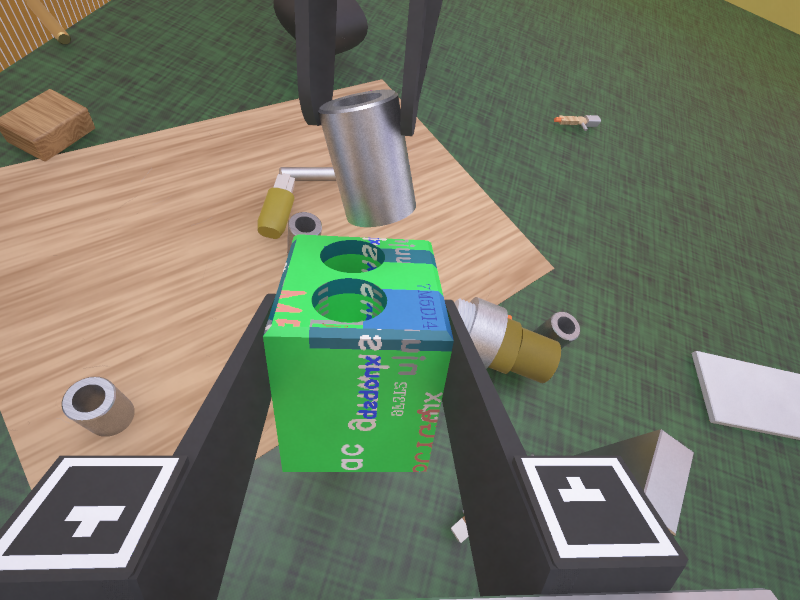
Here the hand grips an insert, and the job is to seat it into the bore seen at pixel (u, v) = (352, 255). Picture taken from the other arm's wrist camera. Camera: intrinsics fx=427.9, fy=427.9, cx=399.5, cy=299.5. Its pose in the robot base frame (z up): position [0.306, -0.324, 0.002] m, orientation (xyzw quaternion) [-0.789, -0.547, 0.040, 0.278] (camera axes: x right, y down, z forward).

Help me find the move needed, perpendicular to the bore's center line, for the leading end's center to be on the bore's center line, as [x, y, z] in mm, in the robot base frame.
[-6.2, -5.5, -2.7]
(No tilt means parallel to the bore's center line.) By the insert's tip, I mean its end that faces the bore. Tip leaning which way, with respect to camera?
Toward the camera.
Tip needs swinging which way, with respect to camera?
Away from the camera.
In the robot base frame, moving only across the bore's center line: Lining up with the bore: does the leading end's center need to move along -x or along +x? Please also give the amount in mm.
6.2 mm -x
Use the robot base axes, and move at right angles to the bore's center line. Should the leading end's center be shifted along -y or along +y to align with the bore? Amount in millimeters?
5.5 mm -y
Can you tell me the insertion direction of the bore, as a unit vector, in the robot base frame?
[0.43, -0.04, -0.90]
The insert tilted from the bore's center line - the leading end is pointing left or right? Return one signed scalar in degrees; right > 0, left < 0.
15
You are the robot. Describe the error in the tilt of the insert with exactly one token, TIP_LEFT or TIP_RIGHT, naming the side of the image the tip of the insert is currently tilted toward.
TIP_RIGHT
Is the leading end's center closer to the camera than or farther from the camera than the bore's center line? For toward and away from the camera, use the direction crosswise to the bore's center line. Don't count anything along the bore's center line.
closer
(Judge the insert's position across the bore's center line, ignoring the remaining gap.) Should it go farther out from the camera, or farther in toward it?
Farther out from the camera, 3.8 mm.
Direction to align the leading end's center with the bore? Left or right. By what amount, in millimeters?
7.9 mm left
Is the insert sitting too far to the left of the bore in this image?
No
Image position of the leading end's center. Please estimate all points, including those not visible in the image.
(381, 210)
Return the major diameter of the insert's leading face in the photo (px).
70
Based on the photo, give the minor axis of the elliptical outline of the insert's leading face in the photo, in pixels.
28
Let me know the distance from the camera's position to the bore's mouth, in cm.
13.4 cm
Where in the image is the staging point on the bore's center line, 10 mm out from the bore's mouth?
(353, 226)
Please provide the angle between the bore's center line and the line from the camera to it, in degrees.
59
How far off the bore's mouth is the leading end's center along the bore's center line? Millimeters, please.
17.1 mm
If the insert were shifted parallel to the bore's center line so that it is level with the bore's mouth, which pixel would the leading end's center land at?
(378, 263)
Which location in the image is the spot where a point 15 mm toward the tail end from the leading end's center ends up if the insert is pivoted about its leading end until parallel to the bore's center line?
(384, 157)
